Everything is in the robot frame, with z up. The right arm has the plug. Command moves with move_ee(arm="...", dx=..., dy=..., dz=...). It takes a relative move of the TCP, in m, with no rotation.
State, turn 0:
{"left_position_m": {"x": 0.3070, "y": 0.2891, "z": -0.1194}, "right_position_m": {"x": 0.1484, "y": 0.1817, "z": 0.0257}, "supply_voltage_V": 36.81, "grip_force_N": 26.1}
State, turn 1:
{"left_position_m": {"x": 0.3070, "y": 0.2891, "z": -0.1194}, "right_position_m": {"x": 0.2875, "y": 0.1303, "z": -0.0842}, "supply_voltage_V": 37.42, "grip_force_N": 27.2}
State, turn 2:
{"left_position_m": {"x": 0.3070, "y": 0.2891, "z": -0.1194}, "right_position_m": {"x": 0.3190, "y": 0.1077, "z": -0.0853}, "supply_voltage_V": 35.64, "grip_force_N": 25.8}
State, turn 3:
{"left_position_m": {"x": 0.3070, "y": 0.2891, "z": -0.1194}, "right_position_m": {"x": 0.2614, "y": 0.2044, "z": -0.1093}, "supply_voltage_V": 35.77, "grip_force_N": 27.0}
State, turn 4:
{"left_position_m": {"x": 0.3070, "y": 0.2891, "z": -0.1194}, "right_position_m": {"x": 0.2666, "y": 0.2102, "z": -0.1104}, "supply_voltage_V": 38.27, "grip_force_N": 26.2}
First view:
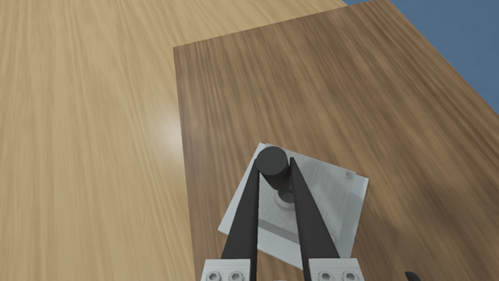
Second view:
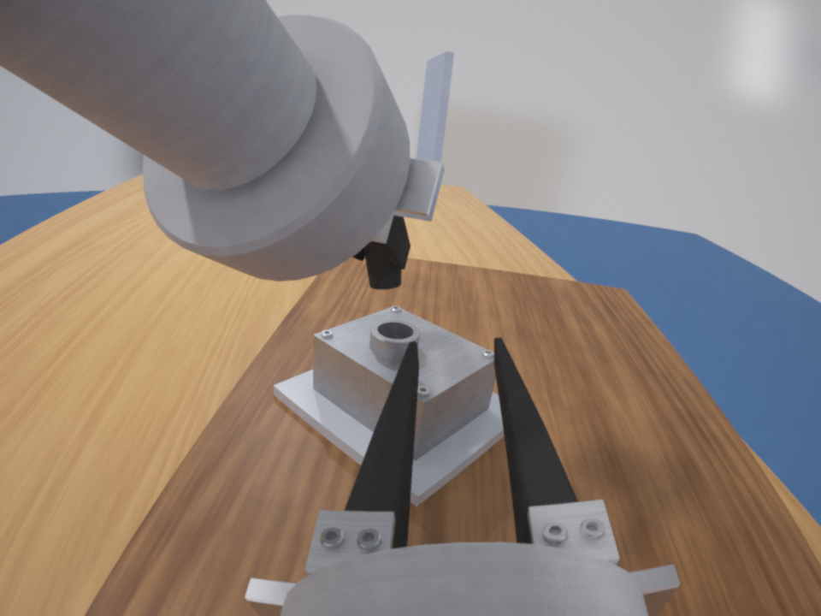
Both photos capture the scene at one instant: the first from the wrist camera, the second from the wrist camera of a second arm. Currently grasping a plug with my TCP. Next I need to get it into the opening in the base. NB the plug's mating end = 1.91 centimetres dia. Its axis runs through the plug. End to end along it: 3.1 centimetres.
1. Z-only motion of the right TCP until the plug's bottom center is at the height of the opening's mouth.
move_ee(arm="right", dx=0.0000, dy=0.0000, dz=-0.0252)

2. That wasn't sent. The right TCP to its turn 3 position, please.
move_ee(arm="right", dx=-0.0052, dy=-0.0058, dz=0.0011)

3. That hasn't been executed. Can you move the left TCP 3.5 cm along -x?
move_ee(arm="left", dx=-0.0350, dy=0.0000, dz=0.0000)
